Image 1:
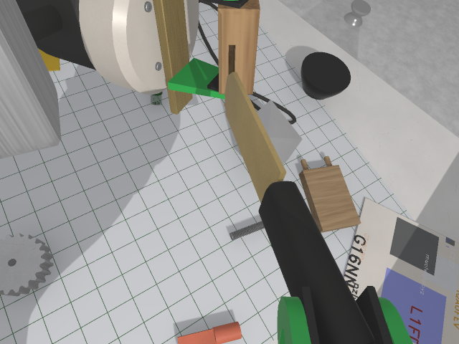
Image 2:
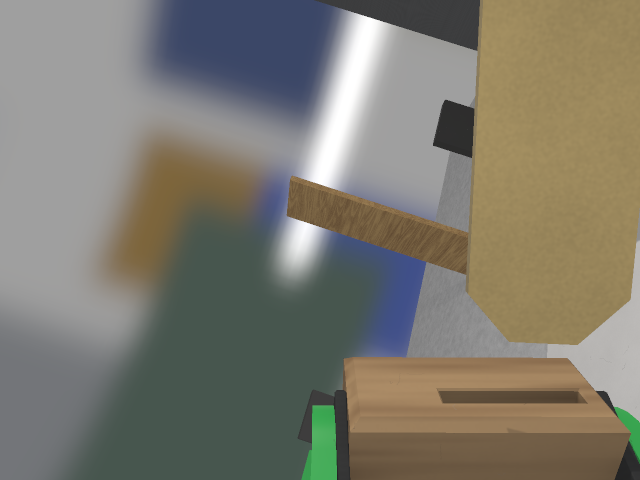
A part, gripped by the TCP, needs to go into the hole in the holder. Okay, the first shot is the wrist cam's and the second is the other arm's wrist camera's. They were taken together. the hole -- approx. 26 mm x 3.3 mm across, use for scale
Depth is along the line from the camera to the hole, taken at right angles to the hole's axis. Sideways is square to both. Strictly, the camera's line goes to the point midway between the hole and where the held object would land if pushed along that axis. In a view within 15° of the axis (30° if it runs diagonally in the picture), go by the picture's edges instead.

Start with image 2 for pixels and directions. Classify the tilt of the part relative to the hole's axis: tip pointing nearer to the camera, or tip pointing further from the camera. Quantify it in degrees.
Nearer, 13°

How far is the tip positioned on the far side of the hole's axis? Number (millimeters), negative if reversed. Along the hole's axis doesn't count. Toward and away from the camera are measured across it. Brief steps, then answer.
Image 2: tip at [541, 342], hole at [512, 395]
Image 1: tip at [226, 85], hole at [231, 68]
Let g be the gap along the axis, d the offset away from image 2's camera, and s the offset to the right in image 2
s ≈ 2.6 mm
In image 2 it looks 9.7 mm out along the axis: 0.79 g + 0.61 d - 0.01 s = 9.7
In image 1 it looks -2.4 mm across the axis (right is positive): 0.85 d - 0.53 s = -2.4
Solving: g = 13.2 mm, d = -1.2 mm
Answer: -1.2

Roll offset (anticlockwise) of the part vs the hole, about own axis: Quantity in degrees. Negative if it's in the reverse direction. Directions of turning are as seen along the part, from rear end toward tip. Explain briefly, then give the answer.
Across its tip, its midline runs from [508, 340] to [576, 343]
Matched to the hole, that would run from [509, 342] to [573, 342]
So it's rolled about 7° clockwise
Answer: -7

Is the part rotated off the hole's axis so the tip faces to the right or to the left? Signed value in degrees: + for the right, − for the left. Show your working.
Tip at [541, 342]
50 mm back along its center line: [565, 24]
If it were straight, that would be at [623, 0]
The difference has a component of 55.3 px to the left
At about 8.41 px/mm, that's 55.3 / 8.41 = 6.6 mm
Its rear end leans asin(6.6 / 50) = 8° that way, so its tip points to the right
Answer: +8

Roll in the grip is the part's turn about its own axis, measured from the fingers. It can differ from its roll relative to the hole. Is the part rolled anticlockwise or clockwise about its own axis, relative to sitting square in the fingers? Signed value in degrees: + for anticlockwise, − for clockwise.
-7
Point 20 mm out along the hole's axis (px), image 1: [231, 90]
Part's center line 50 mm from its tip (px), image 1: [257, 154]
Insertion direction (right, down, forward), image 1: [0.00, -0.76, 0.65]
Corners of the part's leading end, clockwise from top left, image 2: [507, 339], [574, 342], [577, 345], [509, 342]
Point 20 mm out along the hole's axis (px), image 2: [533, 299]
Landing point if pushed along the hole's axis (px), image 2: [526, 405]
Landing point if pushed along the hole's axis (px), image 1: [226, 71]
